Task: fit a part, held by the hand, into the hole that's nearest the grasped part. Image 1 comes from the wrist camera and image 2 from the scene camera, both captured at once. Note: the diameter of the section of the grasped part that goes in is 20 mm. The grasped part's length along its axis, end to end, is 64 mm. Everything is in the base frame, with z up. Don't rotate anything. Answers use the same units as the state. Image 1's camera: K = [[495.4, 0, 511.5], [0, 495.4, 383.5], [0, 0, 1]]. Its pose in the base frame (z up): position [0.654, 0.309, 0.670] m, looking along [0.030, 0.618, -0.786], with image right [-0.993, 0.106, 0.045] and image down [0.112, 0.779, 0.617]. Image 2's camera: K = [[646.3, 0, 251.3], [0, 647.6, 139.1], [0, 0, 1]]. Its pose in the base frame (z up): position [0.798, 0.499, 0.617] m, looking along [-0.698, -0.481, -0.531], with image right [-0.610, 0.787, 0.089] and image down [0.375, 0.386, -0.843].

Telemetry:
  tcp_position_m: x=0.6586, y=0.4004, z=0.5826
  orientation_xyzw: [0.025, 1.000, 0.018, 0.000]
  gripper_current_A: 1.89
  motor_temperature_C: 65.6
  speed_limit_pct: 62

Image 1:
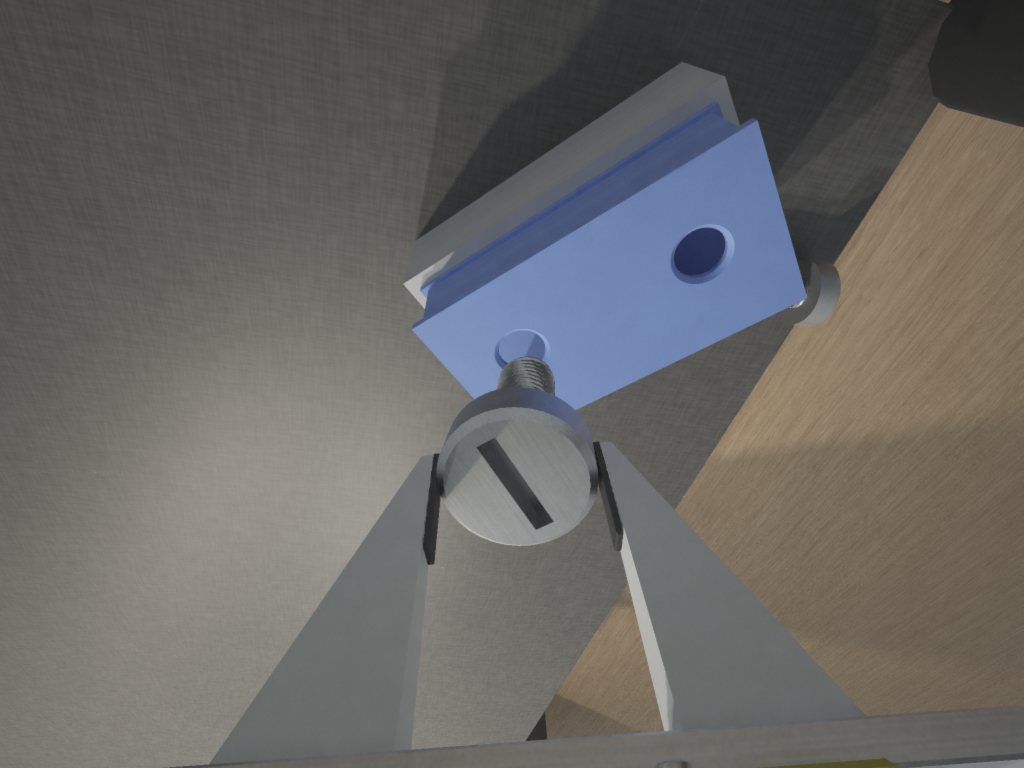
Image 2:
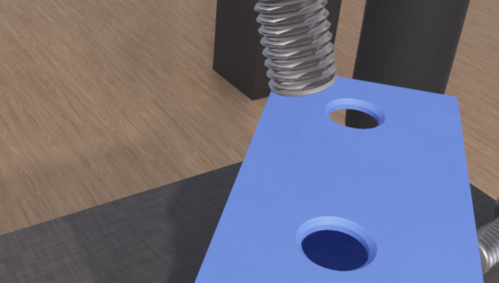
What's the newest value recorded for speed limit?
62%
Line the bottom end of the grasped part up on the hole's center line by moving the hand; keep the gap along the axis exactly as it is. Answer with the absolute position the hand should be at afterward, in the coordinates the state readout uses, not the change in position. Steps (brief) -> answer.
Now at x=0.6586, y=0.4004, z=0.5826
Move by x=0.0005, y=0.0199, z=0.0000
x: 0.6586 + 0.0005 = 0.6591
y: 0.4004 + 0.0199 = 0.4203
z: 0.5826 + 0.0000 = 0.5826
=> x=0.6591, y=0.4203, z=0.5826
